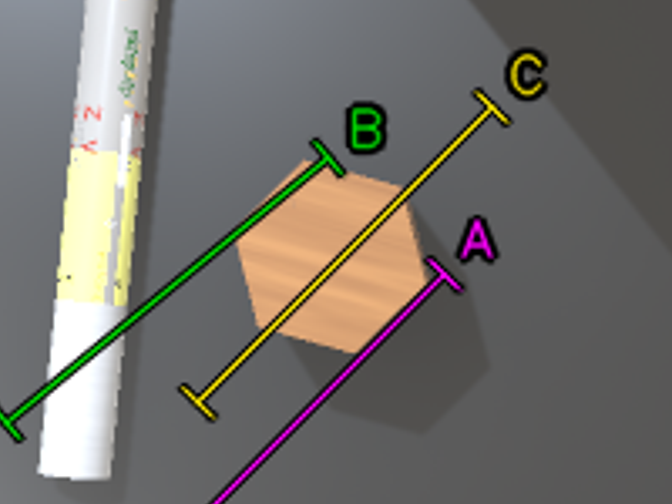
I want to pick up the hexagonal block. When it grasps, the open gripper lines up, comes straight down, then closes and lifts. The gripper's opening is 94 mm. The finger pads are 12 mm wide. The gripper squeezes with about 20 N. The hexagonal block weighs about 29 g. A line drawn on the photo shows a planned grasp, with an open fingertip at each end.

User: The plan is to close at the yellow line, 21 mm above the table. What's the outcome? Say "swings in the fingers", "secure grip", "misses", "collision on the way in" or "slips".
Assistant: secure grip
